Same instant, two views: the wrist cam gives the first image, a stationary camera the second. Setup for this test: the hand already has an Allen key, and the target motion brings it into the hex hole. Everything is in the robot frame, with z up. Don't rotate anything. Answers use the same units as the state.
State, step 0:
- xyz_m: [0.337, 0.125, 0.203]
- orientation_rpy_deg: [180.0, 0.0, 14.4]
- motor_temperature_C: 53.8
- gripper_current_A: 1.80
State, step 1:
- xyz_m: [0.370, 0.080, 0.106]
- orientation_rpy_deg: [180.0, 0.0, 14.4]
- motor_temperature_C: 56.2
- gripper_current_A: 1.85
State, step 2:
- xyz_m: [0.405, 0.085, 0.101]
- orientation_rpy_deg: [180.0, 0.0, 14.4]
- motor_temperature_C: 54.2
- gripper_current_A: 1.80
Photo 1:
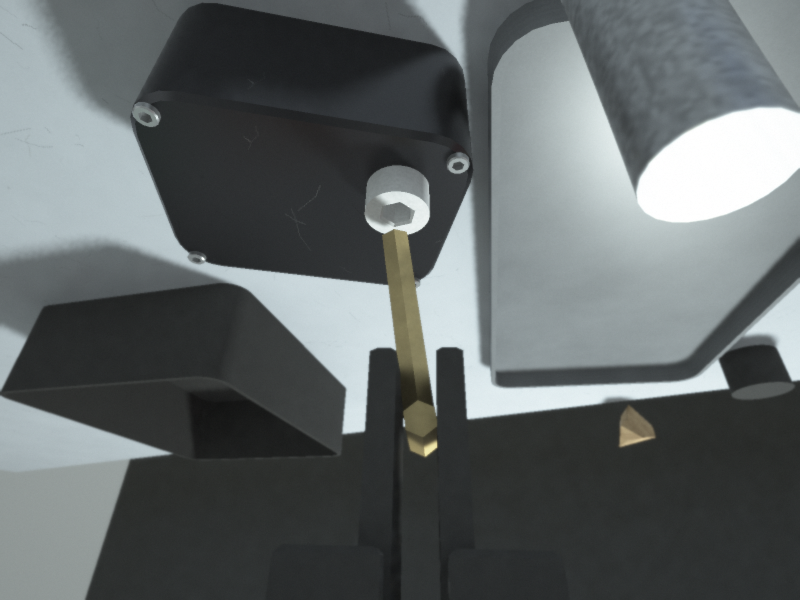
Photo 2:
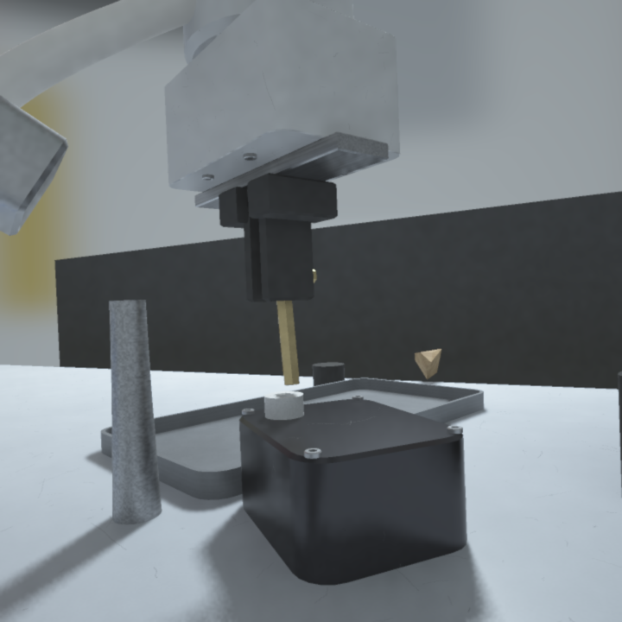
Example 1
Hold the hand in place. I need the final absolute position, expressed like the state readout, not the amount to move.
[0.405, 0.085, 0.101]
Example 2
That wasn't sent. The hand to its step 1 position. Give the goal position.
[0.370, 0.080, 0.106]
